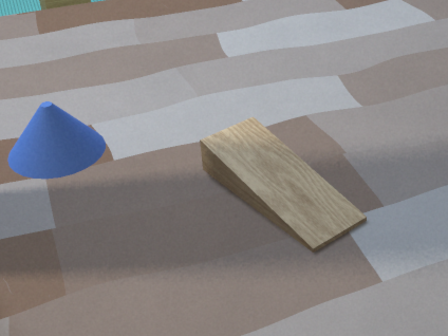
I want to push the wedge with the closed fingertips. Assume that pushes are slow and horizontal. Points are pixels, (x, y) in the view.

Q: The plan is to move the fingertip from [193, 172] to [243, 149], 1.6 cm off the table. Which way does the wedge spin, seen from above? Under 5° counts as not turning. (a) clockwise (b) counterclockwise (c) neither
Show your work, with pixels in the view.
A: In the view, it goes mostly right.
The center of mass is at [266, 173]. Projected to the push's height, it's at [265, 163].
The push's line passes above the center of mass.
Pushing right, above the center of mass, turns it clockwise.
Answer: a
